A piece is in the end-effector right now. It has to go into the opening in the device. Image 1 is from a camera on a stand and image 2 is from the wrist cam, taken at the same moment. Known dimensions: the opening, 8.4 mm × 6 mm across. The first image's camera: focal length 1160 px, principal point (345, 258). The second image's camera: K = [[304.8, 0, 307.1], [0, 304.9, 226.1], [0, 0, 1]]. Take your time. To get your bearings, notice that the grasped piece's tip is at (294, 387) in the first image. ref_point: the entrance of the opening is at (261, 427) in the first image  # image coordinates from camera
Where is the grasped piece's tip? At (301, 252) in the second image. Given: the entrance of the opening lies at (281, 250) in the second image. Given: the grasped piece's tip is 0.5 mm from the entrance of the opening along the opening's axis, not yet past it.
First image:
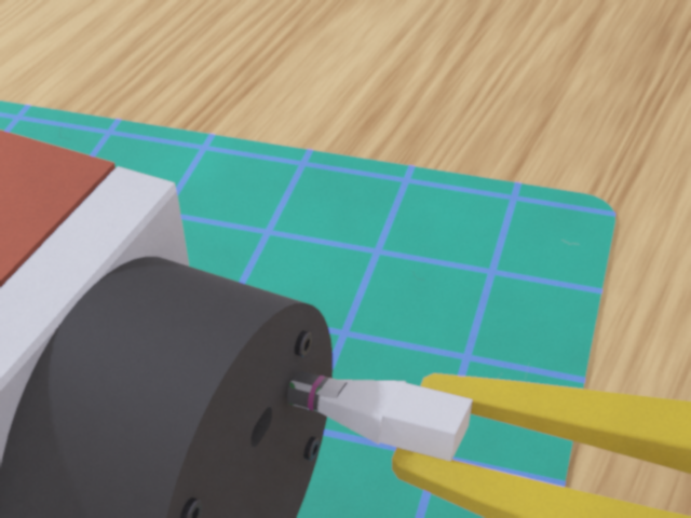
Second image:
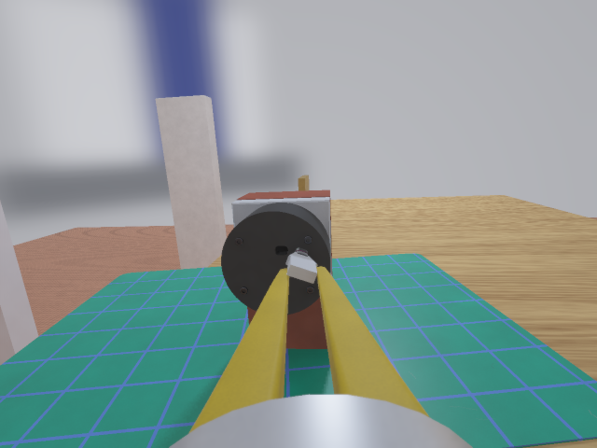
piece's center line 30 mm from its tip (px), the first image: (442, 424)
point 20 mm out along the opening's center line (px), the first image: (358, 461)
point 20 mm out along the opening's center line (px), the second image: (275, 262)
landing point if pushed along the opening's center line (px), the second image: (301, 252)
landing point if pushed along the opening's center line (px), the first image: (291, 386)
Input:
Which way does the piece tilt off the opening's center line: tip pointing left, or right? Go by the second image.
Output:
left
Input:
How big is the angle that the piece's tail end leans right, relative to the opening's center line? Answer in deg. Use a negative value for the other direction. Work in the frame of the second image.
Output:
5
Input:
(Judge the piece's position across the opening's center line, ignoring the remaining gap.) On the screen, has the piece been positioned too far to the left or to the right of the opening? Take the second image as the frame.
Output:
It has been positioned too far to the right.
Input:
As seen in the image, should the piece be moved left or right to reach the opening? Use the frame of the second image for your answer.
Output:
Left
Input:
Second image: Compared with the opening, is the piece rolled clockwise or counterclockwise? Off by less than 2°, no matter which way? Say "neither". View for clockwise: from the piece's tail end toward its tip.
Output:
clockwise
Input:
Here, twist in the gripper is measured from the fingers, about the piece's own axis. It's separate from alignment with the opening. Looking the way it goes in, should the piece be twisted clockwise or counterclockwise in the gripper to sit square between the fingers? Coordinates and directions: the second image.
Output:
It should be twisted counterclockwise in the gripper.
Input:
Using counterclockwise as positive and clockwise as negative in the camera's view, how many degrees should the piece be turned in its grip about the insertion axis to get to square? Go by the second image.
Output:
+22°
